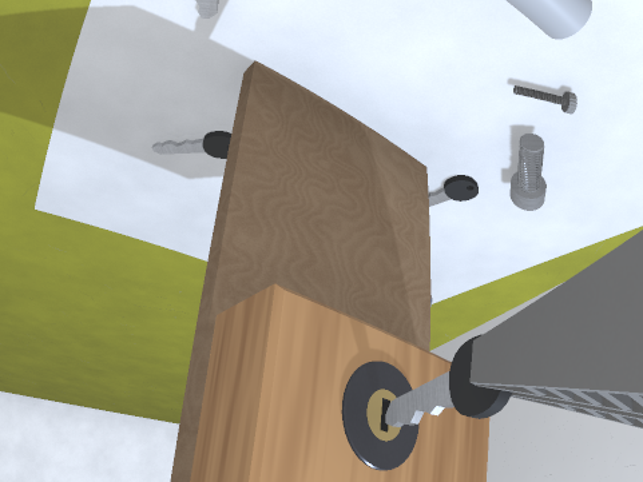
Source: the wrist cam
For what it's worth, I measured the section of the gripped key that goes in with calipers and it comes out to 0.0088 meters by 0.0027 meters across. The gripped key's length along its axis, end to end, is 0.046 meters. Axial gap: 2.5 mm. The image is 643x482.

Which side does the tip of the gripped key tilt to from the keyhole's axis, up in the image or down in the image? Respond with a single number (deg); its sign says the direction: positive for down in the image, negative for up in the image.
10.8
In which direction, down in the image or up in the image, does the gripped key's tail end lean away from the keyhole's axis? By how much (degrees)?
Up, 10.8°
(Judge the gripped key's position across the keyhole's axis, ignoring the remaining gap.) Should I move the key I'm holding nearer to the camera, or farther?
I should move it farther.
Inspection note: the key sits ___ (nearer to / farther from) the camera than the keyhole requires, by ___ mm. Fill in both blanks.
Nearer to, 1.0 mm
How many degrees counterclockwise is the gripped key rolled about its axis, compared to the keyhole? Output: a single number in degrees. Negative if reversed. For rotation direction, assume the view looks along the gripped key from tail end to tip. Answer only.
1.9
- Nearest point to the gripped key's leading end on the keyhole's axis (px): [391, 414]
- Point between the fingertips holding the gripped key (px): [485, 368]
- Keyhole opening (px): [385, 415]
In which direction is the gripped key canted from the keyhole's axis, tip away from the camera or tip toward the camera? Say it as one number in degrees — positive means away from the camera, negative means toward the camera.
9.4
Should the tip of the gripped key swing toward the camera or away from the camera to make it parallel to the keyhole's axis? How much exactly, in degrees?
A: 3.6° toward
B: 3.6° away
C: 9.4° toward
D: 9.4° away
C
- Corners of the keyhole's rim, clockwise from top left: [382, 397], [390, 400], [387, 432], [379, 430]
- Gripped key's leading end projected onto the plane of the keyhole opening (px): [383, 420]
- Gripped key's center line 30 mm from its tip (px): [461, 386]
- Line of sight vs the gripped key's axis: 39.2°
